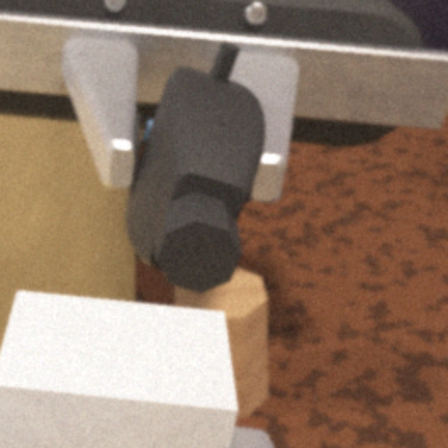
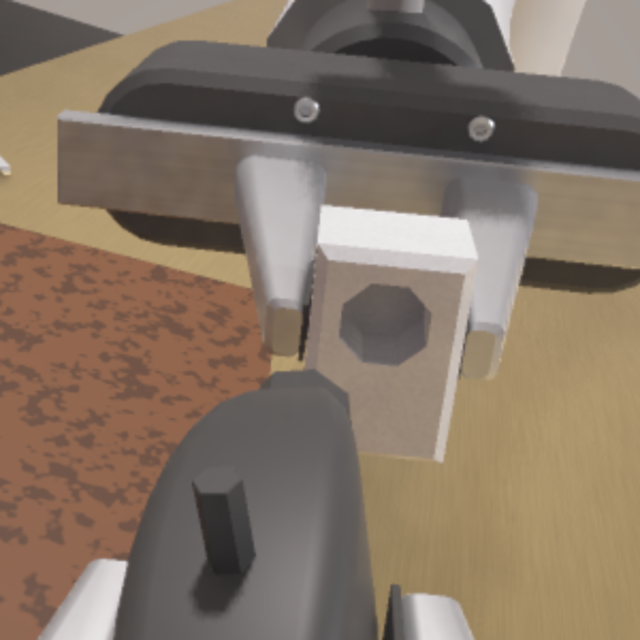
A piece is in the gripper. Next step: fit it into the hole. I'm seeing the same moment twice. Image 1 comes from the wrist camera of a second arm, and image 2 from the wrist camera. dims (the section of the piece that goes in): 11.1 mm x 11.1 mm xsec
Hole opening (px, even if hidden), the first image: (116, 372)
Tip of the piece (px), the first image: (198, 257)
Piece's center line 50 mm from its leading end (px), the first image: (190, 132)
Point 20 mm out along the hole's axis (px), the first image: (122, 273)
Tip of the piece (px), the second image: (300, 411)
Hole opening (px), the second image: (384, 325)
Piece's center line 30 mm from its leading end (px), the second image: (272, 608)
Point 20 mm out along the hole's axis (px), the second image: (389, 403)
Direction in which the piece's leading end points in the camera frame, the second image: [0.10, -0.42, 0.90]
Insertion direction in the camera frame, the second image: [0.08, -0.39, 0.92]
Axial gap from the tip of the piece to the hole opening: 24.9 mm
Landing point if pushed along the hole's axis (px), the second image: (310, 312)
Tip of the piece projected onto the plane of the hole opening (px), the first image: (210, 376)

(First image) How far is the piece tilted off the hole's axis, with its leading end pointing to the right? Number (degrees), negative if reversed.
-1

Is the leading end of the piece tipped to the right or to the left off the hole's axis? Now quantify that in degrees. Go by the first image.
Left, 1 degree

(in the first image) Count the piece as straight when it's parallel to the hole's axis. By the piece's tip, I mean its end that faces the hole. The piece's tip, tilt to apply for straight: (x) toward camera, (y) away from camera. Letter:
y

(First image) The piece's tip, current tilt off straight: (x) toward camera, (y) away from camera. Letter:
x

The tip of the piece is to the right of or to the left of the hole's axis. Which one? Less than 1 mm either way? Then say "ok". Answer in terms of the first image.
Right

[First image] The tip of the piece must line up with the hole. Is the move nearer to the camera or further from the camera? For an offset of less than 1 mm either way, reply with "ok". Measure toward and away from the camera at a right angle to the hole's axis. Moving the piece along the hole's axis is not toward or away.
ok

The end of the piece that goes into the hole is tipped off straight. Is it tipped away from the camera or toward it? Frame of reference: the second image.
toward

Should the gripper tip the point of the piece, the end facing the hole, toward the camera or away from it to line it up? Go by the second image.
Away from it
